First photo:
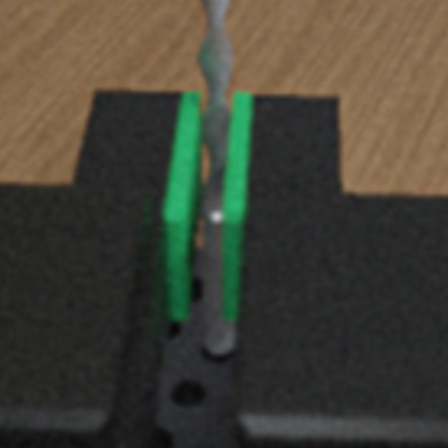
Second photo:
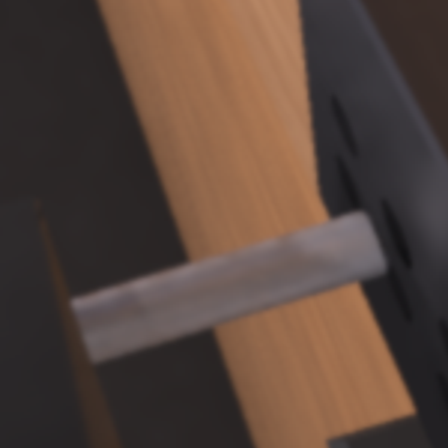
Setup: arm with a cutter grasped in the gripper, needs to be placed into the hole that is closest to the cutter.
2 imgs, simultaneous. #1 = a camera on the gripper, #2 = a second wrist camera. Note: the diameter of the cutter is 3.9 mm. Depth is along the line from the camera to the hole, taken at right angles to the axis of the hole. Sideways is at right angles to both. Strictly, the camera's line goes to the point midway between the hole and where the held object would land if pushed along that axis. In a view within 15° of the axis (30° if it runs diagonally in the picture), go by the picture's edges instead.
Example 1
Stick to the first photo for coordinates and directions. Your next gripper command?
It's lined up and straight, so guide it straight in.

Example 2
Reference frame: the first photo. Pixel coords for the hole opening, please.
(218, 349)

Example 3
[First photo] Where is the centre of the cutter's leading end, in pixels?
(219, 344)

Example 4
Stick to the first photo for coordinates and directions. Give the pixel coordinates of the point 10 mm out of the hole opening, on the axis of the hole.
(217, 295)

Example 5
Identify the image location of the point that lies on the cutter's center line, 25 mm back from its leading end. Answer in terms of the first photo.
(216, 200)

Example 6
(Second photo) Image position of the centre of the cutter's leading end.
(378, 240)

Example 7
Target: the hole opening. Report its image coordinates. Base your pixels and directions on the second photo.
(396, 233)

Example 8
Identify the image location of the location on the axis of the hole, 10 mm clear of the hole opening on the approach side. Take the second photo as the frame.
(244, 280)

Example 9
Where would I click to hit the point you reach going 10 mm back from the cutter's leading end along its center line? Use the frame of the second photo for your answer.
(226, 287)

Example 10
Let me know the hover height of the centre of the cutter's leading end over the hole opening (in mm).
1 mm

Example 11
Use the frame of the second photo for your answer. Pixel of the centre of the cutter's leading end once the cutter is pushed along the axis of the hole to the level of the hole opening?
(397, 234)

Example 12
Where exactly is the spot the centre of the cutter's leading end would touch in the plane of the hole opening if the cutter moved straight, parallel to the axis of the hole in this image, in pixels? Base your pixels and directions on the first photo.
(219, 350)
